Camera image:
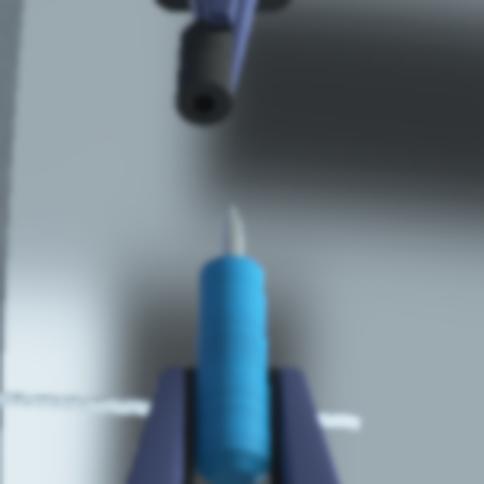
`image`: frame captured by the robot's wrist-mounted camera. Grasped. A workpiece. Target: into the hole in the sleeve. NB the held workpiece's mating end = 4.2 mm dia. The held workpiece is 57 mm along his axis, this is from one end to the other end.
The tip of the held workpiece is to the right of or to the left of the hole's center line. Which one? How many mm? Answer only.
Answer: right, 5 mm
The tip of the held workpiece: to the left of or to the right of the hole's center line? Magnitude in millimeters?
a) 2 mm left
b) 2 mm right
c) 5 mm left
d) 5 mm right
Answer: d
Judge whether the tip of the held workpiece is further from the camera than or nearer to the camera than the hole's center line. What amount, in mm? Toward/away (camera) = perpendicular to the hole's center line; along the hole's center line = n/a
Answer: further, 5 mm
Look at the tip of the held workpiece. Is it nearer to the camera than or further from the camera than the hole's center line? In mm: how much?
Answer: further, 5 mm
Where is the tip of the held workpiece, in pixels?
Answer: [230, 202]
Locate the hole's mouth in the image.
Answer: [203, 104]
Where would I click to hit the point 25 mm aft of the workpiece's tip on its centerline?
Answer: [231, 309]
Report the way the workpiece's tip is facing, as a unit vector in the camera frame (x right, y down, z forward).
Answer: [-0.02, -0.83, 0.56]
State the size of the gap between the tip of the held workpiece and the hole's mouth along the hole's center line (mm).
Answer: 22 mm
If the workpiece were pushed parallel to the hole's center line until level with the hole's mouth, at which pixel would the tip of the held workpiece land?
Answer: [230, 125]
